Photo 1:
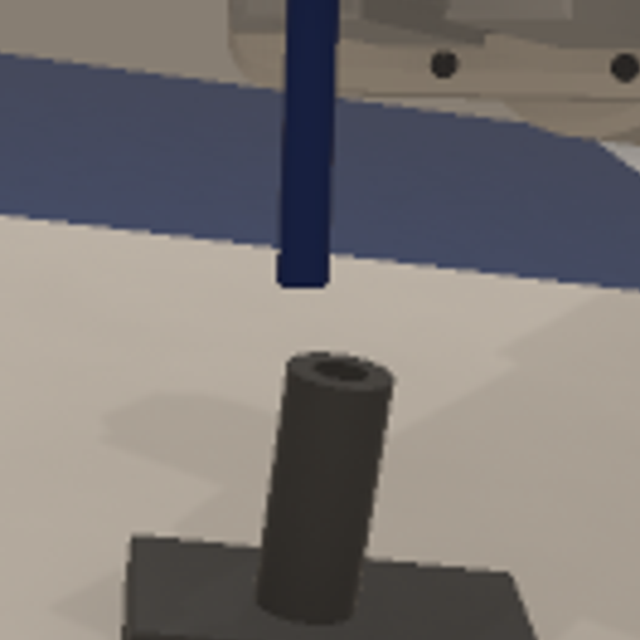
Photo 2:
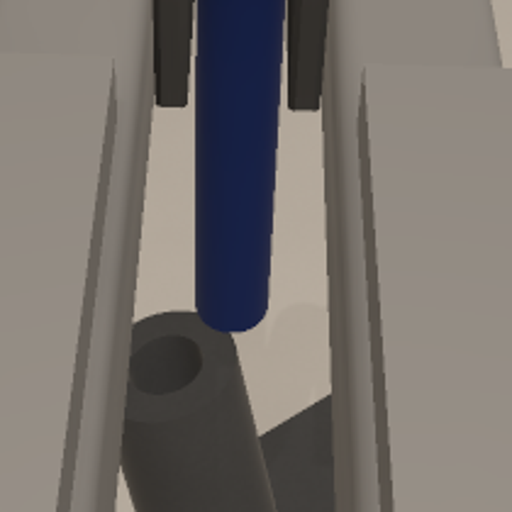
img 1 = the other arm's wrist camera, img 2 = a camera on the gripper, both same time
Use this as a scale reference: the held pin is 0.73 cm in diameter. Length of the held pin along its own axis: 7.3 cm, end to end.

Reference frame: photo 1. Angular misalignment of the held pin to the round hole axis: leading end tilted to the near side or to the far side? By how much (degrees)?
Near side, 14°
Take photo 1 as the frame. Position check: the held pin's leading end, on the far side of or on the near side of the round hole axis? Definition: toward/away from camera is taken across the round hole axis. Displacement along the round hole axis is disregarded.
Far side
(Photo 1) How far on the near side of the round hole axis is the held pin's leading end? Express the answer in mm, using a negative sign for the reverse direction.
-5.7
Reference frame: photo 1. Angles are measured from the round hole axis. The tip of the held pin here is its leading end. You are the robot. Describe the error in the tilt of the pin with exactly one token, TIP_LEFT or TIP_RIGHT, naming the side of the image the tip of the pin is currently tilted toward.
TIP_RIGHT
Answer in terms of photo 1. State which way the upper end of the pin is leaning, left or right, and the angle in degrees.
Left, 6 degrees
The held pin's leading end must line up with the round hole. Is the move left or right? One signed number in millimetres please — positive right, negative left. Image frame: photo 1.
7.1
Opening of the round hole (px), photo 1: (340, 370)
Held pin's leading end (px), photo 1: (302, 287)
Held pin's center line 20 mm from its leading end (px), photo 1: (307, 143)
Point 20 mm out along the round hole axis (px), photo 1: (362, 232)
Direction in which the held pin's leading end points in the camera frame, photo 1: [-0.04, 0.99, 0.13]
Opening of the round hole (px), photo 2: (165, 364)
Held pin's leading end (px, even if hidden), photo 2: (231, 305)
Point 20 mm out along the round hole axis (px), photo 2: (124, 220)
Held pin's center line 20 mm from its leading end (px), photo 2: (235, 172)
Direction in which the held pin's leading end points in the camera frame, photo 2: [-0.02, 0.78, 0.63]
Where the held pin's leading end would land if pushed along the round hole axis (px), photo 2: (247, 371)
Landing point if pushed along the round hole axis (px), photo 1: (293, 350)
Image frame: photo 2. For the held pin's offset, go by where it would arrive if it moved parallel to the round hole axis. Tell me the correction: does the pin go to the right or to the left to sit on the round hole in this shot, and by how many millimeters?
To the left, 8.0 millimeters
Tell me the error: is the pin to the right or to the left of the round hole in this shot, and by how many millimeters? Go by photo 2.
To the right, 8.0 millimeters
